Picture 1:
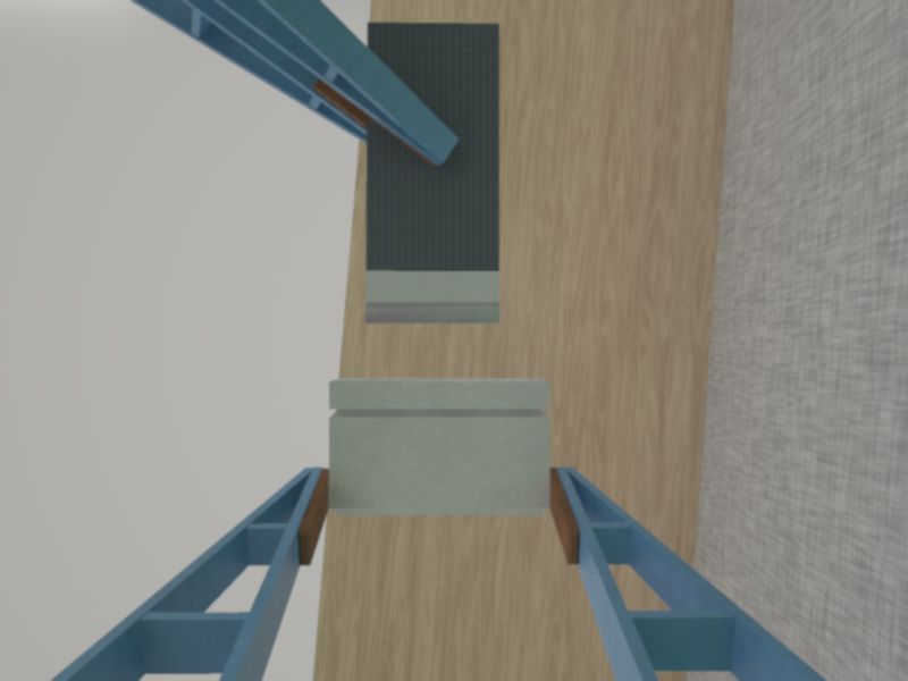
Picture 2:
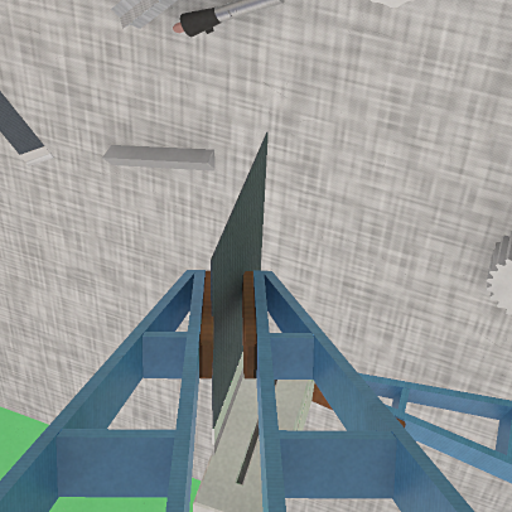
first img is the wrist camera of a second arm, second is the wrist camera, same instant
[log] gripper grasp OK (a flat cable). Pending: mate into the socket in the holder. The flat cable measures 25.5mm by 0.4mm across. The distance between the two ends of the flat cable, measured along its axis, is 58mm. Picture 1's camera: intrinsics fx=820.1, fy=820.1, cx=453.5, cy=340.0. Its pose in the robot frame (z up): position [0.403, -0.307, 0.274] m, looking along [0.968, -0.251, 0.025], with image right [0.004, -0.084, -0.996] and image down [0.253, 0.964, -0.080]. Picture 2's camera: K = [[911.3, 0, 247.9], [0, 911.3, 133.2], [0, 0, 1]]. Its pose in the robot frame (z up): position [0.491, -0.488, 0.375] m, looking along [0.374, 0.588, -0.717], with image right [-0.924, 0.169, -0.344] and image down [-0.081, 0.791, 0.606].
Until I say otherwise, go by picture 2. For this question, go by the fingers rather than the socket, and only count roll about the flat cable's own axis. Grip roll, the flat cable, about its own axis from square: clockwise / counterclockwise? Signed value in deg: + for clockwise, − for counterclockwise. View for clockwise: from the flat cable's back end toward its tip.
18

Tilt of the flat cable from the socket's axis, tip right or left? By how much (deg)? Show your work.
Tip at (235, 393)
50 mm back along its center line: (240, 226)
If it were straight, that would be at (241, 227)
The difference has a component of 0.8 px left
At about 6.69 px/mm, that's 0.8 / 6.69 = 0.1 mm
Its back end leans asin(0.1 / 50) = 0° that way
Answer: 0°

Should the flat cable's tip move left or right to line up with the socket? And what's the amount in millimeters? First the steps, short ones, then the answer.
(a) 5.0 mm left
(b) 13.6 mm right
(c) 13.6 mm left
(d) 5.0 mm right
Tip at (235, 393), socket at (260, 420)
Gap along the axis ≈ 10.6 mm
Pushed straight in, it lands at (235, 419)
Its miss has a component of 25.2 px left
Scale that way ≈ 5.08 px/mm
Offset = 25.2 / 5.08 = 5.0 mm
Answer: d
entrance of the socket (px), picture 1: (439, 379)
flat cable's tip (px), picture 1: (432, 323)
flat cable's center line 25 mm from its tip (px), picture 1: (432, 193)
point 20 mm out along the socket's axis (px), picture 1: (439, 271)
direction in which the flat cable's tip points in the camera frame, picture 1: [0.00, 1.00, -0.02]
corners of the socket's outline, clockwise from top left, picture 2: (276, 363), (282, 365), (242, 484), (236, 482)
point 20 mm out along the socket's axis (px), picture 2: (264, 368)
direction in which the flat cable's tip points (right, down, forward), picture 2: [-0.02, 0.70, 0.71]
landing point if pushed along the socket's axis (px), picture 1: (432, 378)
